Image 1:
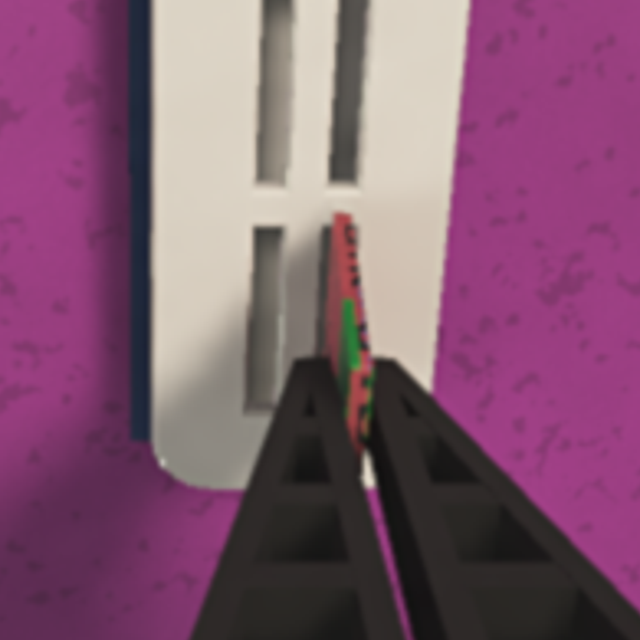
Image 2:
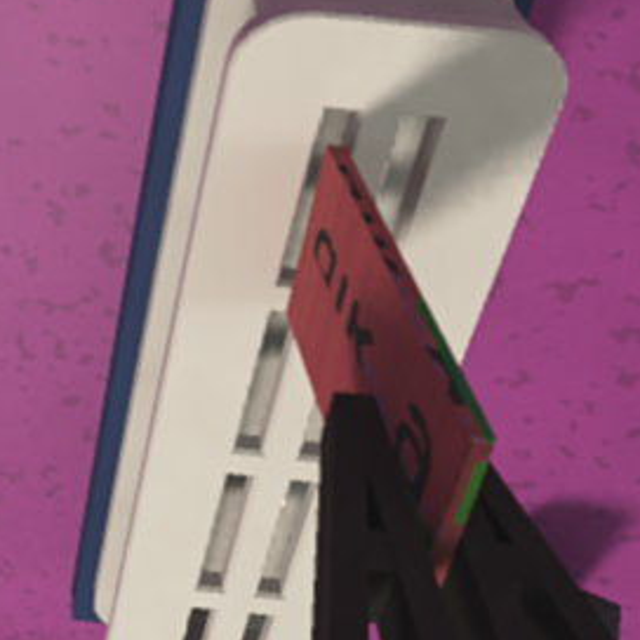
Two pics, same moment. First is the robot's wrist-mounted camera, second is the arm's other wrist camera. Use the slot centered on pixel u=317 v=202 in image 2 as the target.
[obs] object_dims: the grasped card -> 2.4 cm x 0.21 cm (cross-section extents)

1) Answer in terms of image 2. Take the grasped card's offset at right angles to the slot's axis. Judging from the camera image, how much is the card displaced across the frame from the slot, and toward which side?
1 mm toward the left
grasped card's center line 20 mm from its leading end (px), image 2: [385, 401]
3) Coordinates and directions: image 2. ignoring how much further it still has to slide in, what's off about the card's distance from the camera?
it's too far
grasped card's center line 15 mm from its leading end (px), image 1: [343, 372]
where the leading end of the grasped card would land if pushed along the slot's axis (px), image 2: [312, 225]
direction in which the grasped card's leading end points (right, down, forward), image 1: [0.08, -0.43, 0.90]
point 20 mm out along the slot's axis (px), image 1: [359, 416]
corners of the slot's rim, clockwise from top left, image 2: [325, 109], [359, 113], [310, 286], [279, 283]
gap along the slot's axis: 1 mm
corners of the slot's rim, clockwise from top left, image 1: [325, 228], [355, 228], [343, 412], [314, 412]
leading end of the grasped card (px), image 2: [313, 231]
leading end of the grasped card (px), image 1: [336, 301]
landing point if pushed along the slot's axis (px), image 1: [335, 298]
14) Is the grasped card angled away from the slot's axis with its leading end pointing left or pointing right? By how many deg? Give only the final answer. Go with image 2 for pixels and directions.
5 deg left
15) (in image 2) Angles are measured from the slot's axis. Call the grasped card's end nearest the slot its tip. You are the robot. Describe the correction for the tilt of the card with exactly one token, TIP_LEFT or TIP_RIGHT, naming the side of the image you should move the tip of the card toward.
TIP_RIGHT
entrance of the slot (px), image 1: [334, 323]
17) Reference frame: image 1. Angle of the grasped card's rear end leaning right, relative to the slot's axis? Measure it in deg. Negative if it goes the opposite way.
-5
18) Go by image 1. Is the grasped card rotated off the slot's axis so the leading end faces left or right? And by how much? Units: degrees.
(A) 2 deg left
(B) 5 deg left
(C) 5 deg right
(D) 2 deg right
C
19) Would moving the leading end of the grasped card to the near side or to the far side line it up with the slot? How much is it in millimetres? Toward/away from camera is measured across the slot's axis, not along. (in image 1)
3 mm to the far side
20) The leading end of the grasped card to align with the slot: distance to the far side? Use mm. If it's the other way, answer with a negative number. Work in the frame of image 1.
3
